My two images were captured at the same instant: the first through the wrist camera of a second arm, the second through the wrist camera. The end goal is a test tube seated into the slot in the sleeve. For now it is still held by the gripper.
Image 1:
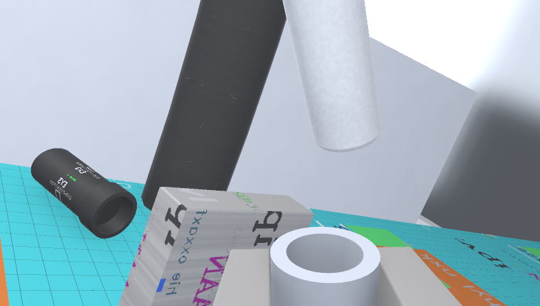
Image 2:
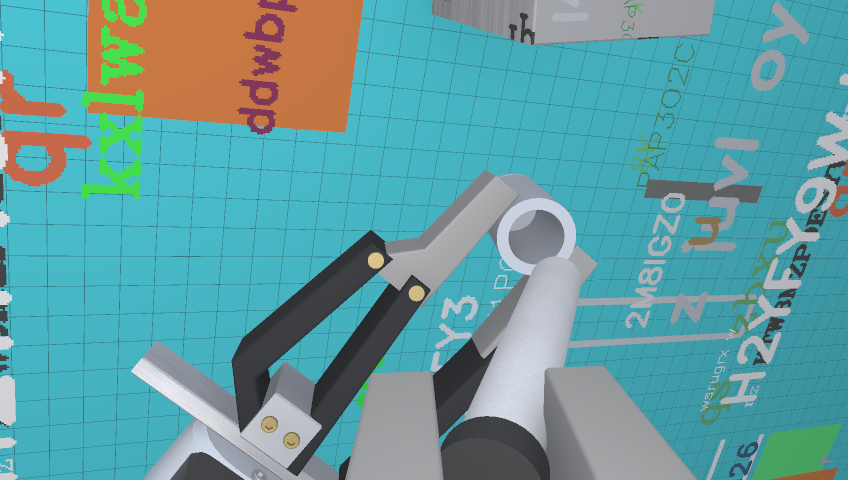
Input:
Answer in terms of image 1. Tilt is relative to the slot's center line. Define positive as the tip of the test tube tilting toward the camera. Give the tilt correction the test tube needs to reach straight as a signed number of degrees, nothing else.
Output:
13

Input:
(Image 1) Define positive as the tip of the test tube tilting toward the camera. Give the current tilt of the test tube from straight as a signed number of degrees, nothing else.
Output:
-13

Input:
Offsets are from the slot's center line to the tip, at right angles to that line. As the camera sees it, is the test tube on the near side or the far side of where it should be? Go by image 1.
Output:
the near side

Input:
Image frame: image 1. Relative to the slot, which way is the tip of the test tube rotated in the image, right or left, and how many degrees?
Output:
Right, 11 degrees

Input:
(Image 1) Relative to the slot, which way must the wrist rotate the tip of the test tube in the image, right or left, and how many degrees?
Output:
Left, 11 degrees

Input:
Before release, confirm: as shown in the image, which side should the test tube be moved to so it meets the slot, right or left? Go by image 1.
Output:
Left

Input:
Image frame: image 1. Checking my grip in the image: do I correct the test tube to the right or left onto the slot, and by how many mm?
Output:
Left, 3.7 mm

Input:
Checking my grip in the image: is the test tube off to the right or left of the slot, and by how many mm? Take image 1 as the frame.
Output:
Right, 3.7 mm
